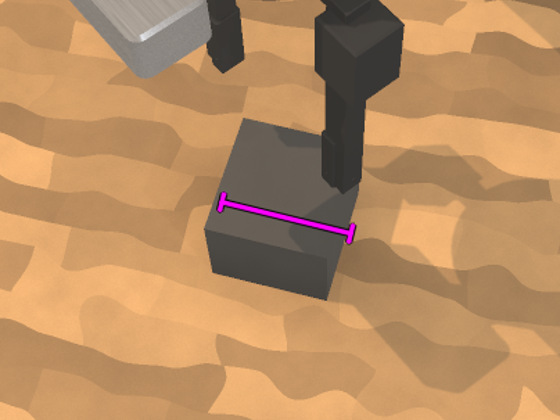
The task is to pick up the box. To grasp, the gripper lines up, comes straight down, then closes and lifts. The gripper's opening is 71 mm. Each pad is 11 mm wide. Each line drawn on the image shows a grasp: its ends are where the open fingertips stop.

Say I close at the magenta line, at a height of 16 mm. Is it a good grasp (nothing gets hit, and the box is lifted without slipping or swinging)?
Yes.
